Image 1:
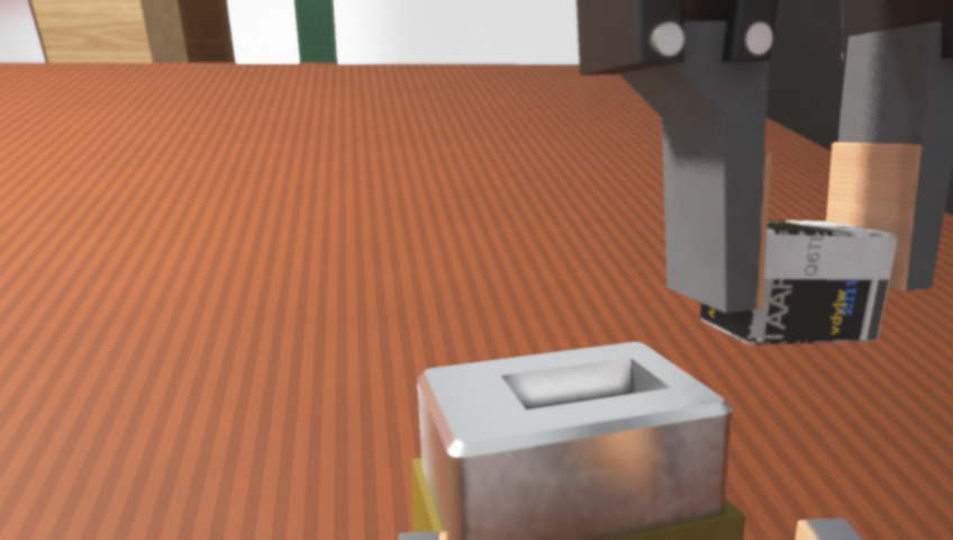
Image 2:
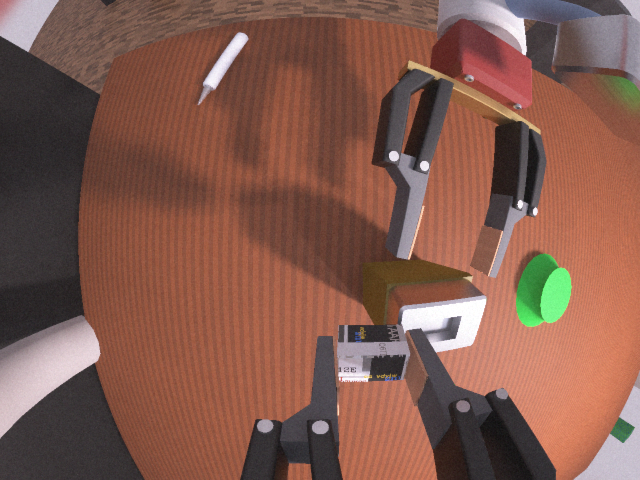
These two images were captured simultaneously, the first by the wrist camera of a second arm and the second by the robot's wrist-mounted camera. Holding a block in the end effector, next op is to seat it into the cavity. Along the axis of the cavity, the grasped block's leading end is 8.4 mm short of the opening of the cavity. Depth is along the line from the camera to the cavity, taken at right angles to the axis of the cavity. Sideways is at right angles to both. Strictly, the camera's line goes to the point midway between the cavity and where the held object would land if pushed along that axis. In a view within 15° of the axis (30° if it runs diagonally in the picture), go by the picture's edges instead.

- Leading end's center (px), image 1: (785, 331)
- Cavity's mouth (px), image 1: (583, 381)
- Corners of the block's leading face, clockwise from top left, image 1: (704, 321), (815, 320), (870, 342), (749, 344)
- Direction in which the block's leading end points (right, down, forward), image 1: [-0.07, 0.98, 0.21]
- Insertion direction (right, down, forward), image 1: [0.03, 0.97, 0.24]
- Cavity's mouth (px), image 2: (436, 331)
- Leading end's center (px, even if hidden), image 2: (369, 337)
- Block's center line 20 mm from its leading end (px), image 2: (372, 368)
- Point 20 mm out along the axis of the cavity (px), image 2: (450, 355)
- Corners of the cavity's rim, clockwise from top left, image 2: (413, 322), (462, 315), (455, 338), (408, 346)
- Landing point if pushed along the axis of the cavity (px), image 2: (366, 326)
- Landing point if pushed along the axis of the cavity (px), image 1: (781, 372)

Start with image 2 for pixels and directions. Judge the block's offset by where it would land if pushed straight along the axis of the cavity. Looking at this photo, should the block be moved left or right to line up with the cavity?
It should be moved right.

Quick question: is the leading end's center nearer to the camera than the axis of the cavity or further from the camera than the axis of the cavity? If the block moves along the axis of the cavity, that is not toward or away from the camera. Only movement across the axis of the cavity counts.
Nearer

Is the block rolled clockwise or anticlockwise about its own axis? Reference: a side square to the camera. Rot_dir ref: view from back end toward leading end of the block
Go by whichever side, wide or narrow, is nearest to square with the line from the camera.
Clockwise

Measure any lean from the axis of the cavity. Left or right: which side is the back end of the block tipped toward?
Left

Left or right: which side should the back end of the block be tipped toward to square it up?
Right

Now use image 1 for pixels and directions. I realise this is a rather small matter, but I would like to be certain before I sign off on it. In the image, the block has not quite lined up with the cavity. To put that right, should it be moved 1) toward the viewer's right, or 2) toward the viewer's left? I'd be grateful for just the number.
2
